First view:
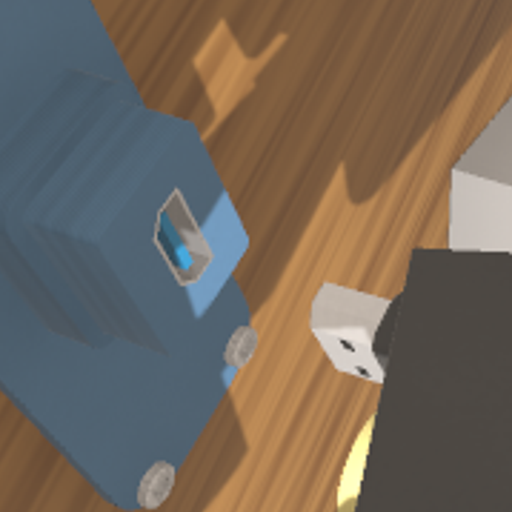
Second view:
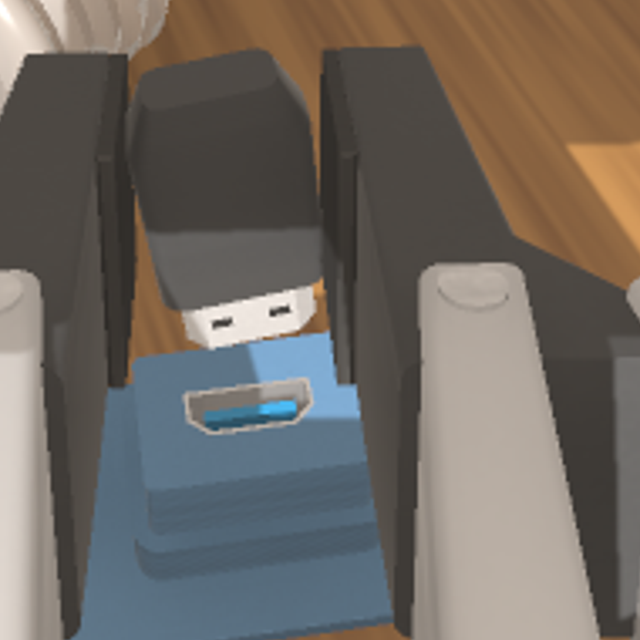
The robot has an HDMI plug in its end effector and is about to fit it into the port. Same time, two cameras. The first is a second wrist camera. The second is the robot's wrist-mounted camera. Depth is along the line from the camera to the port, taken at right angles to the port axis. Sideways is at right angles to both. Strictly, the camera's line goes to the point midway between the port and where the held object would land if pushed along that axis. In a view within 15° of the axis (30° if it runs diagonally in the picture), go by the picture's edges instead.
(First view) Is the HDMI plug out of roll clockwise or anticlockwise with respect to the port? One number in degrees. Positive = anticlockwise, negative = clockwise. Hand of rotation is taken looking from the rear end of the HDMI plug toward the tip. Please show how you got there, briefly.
Across its tip, its midline runs from (322, 348) to (341, 312)
Matched to the port, that would run from (321, 348) to (341, 313)
So it's rolled about 1° anticlockwise
Final answer: +1
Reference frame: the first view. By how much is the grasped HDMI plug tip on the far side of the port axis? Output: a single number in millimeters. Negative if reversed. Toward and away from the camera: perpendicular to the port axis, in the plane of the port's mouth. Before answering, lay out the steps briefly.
The first view: tip at (331, 330), port at (182, 243)
The second view: tip at (251, 323), port at (249, 407)
Let g be the gap along the axis, d the offset away from the first view's camera, and s the offset downward in the first view
s ≈ 3.7 mm
In the first view it looks 18.5 mm out along the axis: 0.86 g + 0.51 d - 0.01 s = 18.5
In the second view it looks 0.4 mm across the axis (right is positive): 0.87 d + 0.5 s = 0.4
Solving: g = 22.5 mm, d = -1.7 mm
Final answer: -1.7
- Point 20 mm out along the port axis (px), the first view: (330, 293)
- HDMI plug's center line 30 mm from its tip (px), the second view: (217, 135)
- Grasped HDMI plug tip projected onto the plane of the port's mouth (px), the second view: (253, 438)
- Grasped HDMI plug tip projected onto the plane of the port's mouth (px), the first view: (161, 271)
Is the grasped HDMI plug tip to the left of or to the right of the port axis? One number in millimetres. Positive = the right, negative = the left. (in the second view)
+0.4
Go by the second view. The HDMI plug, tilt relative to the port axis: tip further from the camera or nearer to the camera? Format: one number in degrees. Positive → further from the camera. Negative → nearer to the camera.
+1
